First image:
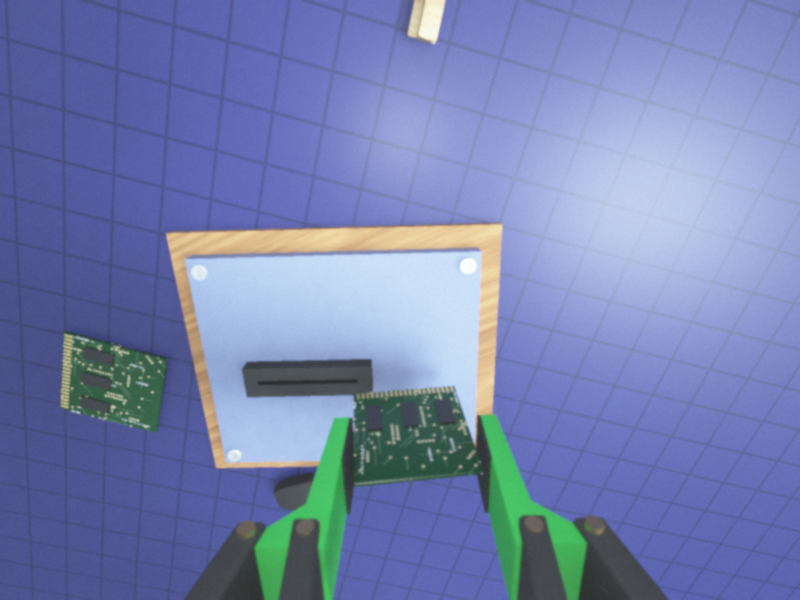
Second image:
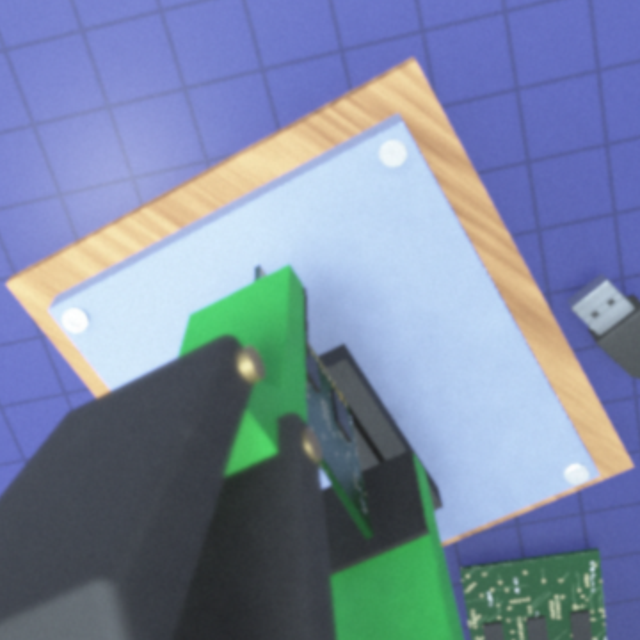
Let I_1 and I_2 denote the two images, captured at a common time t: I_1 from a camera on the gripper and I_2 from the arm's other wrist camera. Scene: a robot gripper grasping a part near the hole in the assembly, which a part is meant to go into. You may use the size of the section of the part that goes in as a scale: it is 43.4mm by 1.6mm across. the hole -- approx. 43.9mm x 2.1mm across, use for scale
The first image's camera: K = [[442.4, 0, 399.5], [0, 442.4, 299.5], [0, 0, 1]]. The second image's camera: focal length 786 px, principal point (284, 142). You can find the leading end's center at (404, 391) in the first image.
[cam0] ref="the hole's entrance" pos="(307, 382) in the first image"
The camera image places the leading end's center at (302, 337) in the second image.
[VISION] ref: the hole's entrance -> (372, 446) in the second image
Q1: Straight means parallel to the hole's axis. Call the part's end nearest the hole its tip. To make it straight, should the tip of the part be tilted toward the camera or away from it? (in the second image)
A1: The tip should be tilted 8° toward the camera.
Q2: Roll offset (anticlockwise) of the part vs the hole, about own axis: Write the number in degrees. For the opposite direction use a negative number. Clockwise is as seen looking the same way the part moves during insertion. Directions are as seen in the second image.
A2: 0
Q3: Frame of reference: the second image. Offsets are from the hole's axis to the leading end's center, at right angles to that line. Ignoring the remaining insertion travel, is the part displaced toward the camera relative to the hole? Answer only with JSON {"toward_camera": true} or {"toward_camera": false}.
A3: {"toward_camera": true}
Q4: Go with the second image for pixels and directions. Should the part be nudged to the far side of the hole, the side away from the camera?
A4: Yes
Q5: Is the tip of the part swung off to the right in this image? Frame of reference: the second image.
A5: No.
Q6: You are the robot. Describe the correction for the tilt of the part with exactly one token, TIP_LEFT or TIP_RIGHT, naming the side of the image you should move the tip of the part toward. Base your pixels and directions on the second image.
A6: TIP_RIGHT
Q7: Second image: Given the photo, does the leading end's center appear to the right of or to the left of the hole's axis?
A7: left
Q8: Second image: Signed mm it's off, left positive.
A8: 15.6 mm
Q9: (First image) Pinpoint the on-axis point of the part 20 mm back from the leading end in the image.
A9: (409, 422)
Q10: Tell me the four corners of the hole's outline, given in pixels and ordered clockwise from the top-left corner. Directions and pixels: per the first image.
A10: (257, 381), (357, 379), (357, 383), (258, 385)
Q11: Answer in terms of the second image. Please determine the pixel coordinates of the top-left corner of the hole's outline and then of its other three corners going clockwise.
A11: (329, 389), (336, 386), (413, 500), (406, 503)
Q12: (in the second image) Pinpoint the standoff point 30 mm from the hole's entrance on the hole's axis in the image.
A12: (385, 538)
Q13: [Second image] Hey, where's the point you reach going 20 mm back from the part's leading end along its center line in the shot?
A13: (306, 377)
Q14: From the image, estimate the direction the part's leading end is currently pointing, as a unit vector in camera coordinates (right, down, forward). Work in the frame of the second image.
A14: [-0.03, -0.21, 0.98]
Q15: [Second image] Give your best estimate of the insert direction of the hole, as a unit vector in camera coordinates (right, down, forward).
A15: [0.01, -0.35, 0.94]
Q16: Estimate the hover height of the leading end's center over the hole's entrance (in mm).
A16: 5.0
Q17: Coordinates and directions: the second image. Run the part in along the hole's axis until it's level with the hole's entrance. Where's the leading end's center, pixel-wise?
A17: (301, 325)
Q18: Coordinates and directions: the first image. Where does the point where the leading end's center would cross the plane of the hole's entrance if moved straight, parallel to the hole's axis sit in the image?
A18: (404, 384)
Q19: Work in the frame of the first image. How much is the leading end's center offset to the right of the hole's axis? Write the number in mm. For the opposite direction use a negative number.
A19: +41.8
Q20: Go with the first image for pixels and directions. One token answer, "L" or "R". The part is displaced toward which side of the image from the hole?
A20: R
